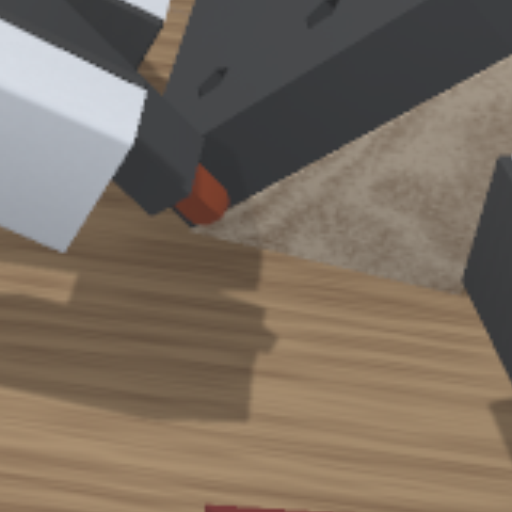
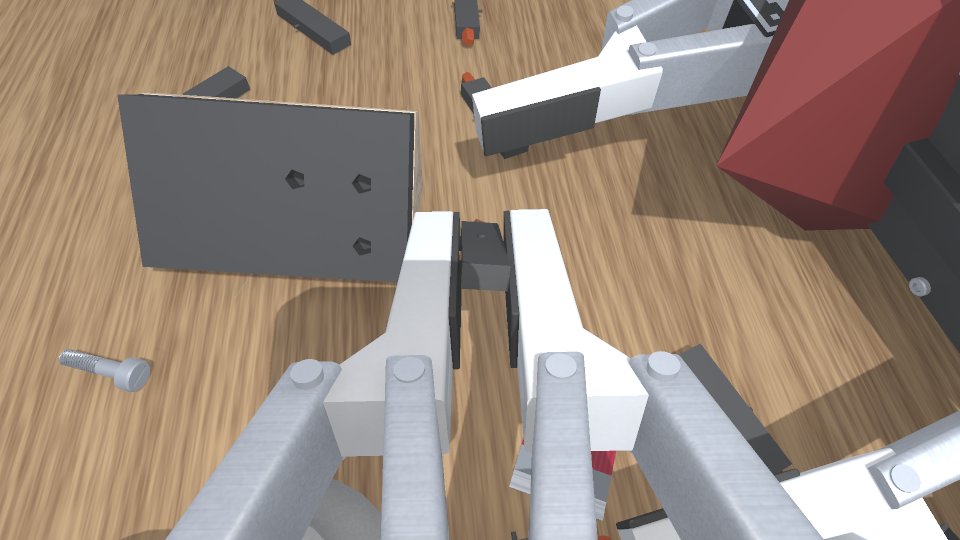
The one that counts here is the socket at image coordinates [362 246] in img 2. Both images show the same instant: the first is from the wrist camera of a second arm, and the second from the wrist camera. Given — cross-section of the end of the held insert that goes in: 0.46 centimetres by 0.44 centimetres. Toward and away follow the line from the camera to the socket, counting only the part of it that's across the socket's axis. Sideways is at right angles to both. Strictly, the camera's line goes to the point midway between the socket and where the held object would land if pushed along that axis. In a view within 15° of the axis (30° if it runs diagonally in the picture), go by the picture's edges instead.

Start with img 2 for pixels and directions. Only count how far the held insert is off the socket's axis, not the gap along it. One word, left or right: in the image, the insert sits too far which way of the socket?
right
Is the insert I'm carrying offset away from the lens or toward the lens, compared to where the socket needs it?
It's offset toward the lens.
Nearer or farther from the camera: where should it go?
farther
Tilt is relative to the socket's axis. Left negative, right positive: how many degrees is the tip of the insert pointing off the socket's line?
-2°
